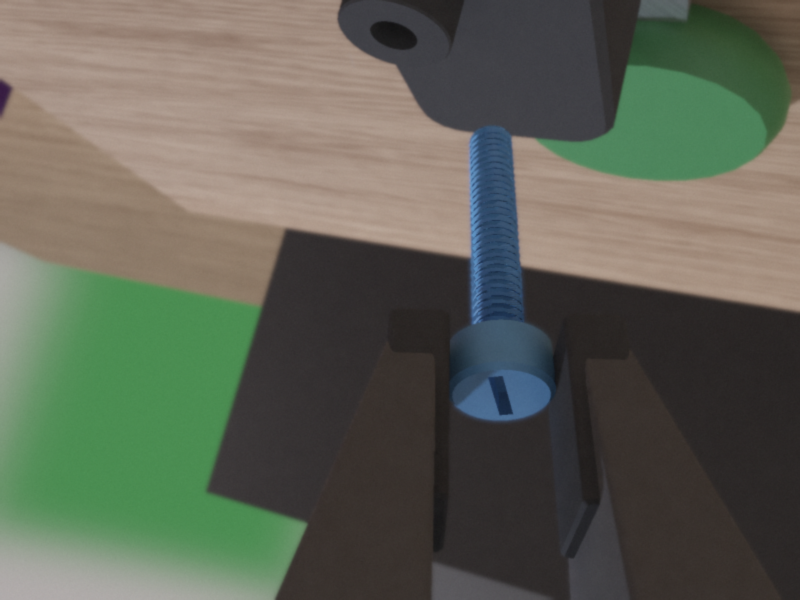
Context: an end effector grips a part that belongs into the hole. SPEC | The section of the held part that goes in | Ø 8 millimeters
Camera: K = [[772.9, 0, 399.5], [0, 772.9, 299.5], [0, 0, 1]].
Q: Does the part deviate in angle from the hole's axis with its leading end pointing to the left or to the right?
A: Left
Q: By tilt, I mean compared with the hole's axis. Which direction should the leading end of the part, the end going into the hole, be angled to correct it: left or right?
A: right
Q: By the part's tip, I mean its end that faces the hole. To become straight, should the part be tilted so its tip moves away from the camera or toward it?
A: It should be tilted so its tip moves toward the camera.
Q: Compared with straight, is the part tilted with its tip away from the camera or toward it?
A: It's tilted with its tip away from the camera.
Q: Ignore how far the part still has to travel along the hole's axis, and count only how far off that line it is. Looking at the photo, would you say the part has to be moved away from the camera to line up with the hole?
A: No
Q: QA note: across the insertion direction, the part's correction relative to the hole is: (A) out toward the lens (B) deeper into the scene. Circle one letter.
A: A
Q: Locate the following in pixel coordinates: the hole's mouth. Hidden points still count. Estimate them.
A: [393, 35]
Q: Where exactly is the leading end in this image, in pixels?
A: [490, 141]
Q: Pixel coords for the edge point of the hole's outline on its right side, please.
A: [417, 42]
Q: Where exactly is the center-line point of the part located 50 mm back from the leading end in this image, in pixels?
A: [500, 372]
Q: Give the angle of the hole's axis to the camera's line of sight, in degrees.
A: 60 degrees
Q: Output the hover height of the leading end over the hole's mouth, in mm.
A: 11.3 mm
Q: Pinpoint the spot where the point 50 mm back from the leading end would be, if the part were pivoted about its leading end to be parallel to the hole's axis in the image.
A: [423, 408]
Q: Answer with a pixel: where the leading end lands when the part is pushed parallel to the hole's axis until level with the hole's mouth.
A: [504, 85]
